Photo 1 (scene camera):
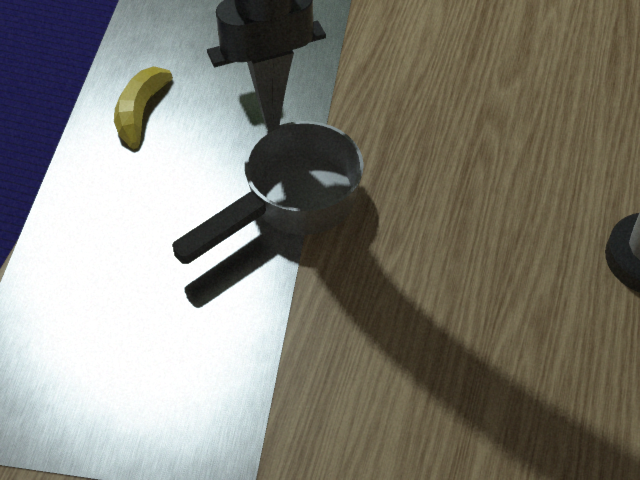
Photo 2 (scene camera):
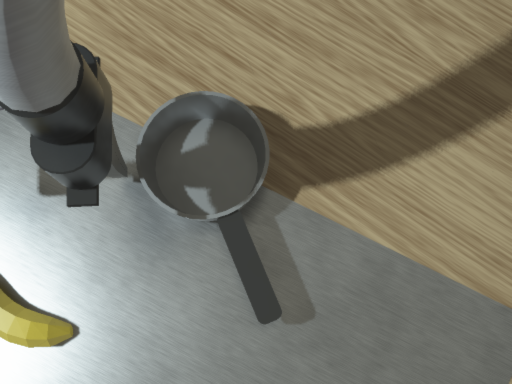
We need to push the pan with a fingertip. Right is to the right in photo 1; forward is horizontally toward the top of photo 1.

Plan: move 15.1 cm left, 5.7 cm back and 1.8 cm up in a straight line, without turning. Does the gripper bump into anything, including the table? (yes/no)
no
